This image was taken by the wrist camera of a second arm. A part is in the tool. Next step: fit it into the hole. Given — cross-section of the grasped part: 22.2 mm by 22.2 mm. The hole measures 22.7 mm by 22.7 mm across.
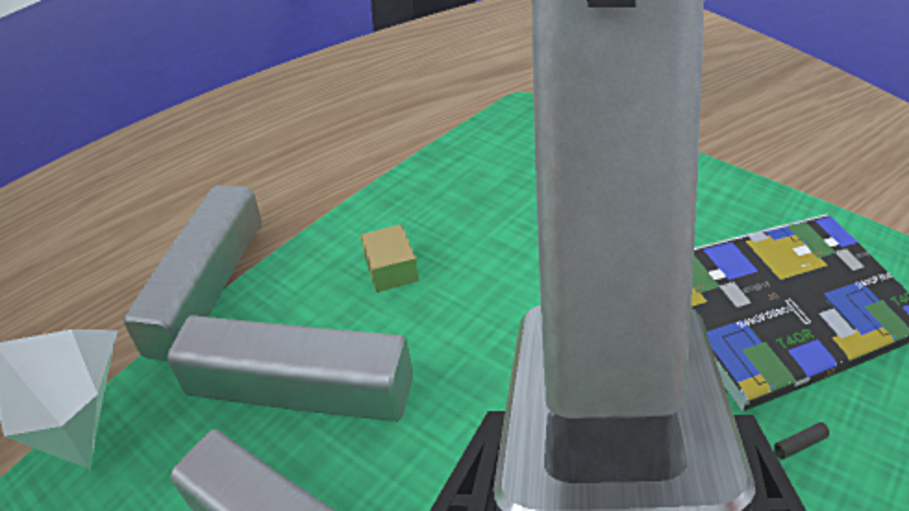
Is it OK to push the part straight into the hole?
Yes. It's lined up and straight, so push it straight in.
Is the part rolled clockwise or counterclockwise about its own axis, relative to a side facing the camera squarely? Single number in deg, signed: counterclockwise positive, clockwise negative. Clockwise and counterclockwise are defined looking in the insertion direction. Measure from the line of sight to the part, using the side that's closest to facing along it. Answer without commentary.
2.4
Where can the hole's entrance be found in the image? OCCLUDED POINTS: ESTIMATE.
(614, 438)
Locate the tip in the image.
(614, 383)
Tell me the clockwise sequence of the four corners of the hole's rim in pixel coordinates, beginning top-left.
(551, 403), (671, 401), (686, 477), (547, 480)
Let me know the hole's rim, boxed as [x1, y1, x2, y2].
[547, 401, 686, 480]
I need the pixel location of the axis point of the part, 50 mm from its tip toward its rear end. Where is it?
(615, 78)
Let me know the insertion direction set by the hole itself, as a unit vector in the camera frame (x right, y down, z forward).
[-0.01, 0.91, 0.42]
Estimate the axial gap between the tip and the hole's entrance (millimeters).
12 mm
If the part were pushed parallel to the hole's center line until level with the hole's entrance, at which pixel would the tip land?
(614, 438)
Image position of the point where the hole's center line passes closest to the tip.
(614, 383)
